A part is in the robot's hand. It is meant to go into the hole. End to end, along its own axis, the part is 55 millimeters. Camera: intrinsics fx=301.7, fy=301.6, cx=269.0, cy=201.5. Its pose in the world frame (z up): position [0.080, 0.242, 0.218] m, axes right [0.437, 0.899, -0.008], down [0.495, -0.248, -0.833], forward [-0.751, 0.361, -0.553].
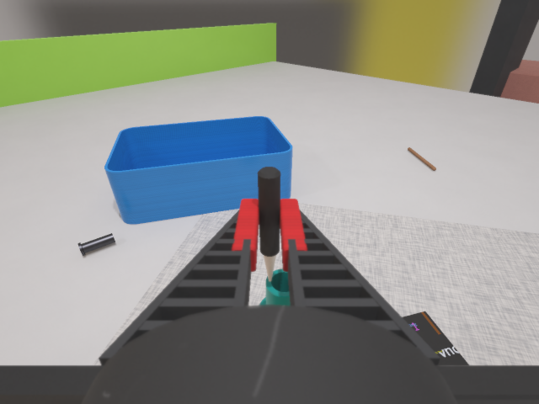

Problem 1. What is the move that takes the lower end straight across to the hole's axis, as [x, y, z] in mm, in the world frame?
[3.3, 5.3, 0.0]

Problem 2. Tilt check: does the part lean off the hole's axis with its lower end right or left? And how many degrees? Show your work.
Lower end at x=270, y=280
50 mm back along its center line: x=269, y=182
If it were straight, that would be at x=269, y=182
The difference has a component of 0.0 px right
At about 2.83 px/mm, that's 0.0 / 2.83 = 0.0 mm
Its tail end leans asin(0.0 / 50) = 0° that way
Final answer: 0°

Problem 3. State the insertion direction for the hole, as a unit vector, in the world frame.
[0.00, 0.00, -1.00]

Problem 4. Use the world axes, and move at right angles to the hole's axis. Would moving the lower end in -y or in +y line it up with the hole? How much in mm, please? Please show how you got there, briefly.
Move right ≈ 6.2 mm, along [0.46, 0.89, 0.00]
Move away from the camera ≈ -0.5 mm, along [-0.89, 0.46, 0.00]
y: 6.2 × 0.89 + -0.5 × 0.46 = 5.3 mm
Final answer: 5.3 mm +y

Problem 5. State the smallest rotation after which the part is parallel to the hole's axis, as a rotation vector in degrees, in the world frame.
[0, 0, 0]

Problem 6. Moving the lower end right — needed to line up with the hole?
Yes

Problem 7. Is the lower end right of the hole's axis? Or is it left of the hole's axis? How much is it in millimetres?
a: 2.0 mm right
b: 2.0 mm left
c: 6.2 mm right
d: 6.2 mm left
d
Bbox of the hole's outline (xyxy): [271, 272, 296, 292]
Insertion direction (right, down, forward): [0.01, 0.83, 0.55]
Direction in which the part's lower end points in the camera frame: [0.01, 0.83, 0.55]

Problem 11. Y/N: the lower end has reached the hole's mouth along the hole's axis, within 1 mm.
Yes
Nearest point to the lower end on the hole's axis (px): x=284, y=281
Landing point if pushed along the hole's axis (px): x=270, y=280
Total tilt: 0°
